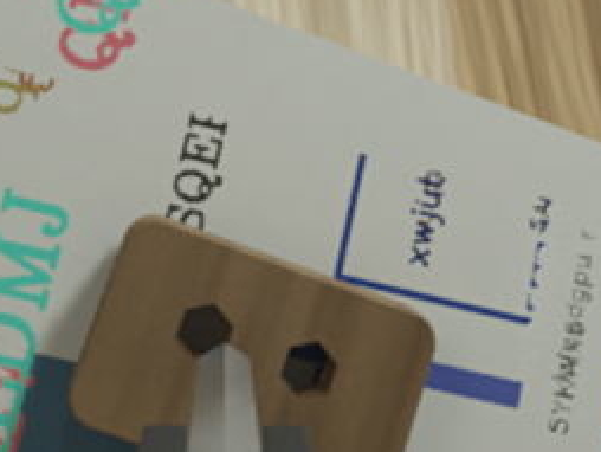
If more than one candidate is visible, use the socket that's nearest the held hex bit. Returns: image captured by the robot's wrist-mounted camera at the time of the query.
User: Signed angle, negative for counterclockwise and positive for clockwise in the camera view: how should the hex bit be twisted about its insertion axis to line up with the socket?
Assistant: 19°
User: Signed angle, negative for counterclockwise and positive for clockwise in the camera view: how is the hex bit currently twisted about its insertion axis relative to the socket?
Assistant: -19°
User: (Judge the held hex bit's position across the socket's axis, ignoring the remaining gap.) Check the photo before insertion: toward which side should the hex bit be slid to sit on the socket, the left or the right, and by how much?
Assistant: The left, 2.1 mm
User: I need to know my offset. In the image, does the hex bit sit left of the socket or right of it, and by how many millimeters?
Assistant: Right of it, 2.1 mm
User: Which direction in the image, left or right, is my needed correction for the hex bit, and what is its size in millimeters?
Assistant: Left, 2.1 mm
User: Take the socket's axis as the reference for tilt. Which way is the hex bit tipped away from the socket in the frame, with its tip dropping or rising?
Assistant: dropping
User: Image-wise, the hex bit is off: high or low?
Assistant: Low
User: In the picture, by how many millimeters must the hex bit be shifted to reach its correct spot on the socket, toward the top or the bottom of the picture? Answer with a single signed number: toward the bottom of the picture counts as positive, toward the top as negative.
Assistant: -3.6 mm
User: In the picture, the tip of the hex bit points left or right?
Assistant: right
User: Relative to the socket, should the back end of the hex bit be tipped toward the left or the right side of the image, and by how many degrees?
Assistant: Toward the right side, 5 degrees
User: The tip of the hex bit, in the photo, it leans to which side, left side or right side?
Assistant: right
